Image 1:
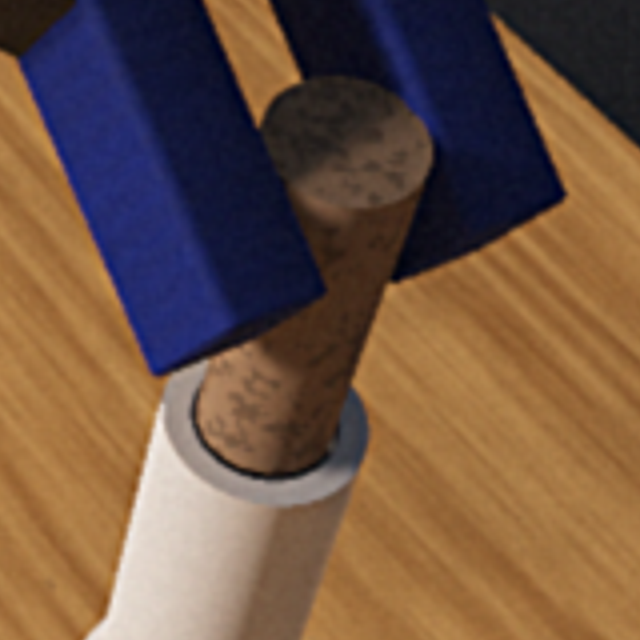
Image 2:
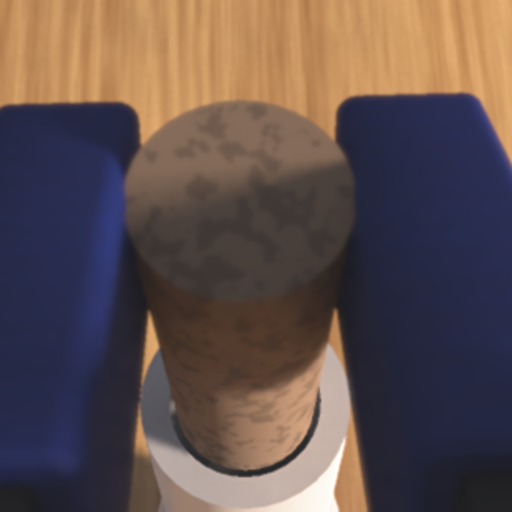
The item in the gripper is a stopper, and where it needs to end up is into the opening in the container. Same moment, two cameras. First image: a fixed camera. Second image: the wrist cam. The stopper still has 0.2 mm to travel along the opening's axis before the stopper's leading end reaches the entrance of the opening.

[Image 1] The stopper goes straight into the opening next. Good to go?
Yes. It's lined up and straight, so push it straight in.
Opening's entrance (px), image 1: (265, 419)
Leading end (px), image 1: (265, 418)
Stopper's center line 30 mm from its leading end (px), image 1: (328, 202)
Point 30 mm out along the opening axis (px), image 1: (329, 205)
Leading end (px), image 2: (245, 400)
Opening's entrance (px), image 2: (245, 400)
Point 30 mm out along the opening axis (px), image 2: (241, 249)
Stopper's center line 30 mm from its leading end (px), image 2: (241, 251)
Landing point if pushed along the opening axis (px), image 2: (245, 400)
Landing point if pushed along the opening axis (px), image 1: (265, 419)
